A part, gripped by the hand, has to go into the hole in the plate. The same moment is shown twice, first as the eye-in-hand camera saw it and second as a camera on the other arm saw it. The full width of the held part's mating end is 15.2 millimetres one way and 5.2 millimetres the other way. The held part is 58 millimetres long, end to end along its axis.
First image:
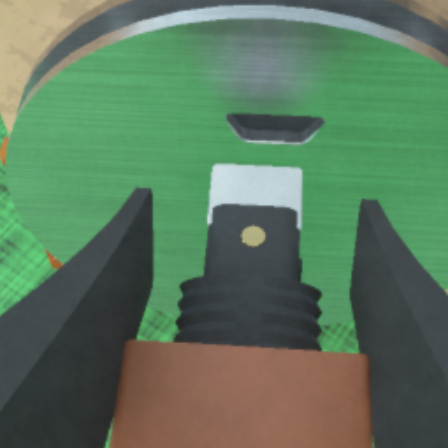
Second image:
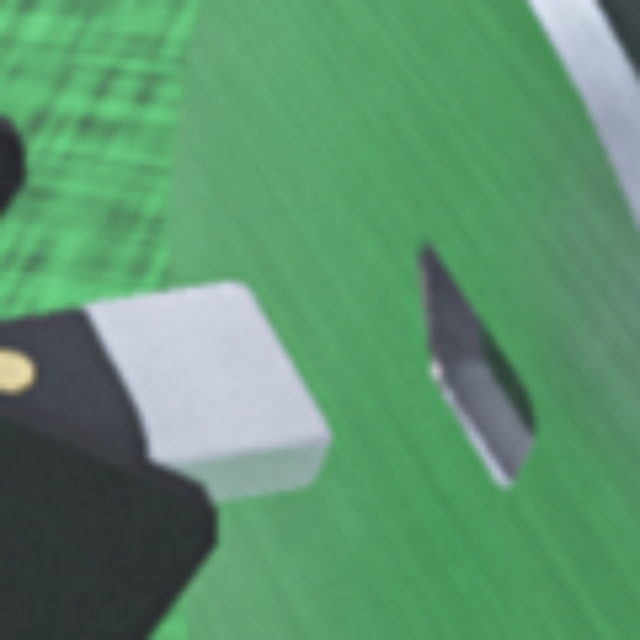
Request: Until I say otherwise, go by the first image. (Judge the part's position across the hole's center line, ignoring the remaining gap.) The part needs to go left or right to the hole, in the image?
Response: Right
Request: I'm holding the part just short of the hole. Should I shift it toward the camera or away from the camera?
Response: I should shift it toward the camera.
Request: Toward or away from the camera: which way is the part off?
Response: Away from the camera
